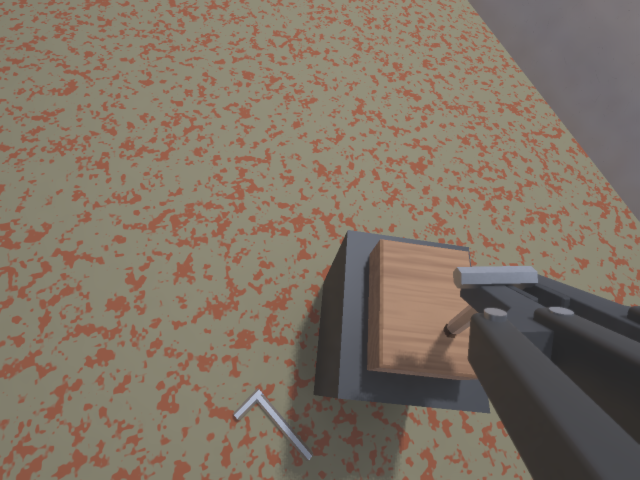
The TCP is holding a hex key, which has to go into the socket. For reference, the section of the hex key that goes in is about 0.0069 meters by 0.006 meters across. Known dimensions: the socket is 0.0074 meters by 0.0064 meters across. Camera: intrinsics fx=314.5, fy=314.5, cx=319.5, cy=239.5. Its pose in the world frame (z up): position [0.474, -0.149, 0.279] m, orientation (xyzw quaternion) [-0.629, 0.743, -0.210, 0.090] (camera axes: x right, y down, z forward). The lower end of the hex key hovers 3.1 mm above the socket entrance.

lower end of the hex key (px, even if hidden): (453, 327)
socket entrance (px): (450, 330)
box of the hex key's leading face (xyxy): [447, 322, 459, 333]
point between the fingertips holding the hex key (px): (496, 284)
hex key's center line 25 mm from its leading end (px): (475, 310)
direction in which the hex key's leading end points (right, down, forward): [0.00, 0.52, 0.85]
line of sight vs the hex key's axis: 27°
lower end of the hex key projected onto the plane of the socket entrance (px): (450, 328)
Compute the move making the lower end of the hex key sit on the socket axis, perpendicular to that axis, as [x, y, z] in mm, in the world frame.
[-0.9, 0.3, 0.0]
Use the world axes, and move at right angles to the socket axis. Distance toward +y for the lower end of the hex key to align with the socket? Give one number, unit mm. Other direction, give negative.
+0.3
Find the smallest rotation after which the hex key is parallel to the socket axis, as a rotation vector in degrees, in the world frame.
[6, -7, 0]
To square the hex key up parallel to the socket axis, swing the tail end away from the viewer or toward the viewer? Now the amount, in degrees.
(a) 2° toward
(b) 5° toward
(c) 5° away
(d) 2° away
c
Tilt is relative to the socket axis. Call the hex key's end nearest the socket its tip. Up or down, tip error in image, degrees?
Down 8°
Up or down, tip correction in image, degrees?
Up 8°
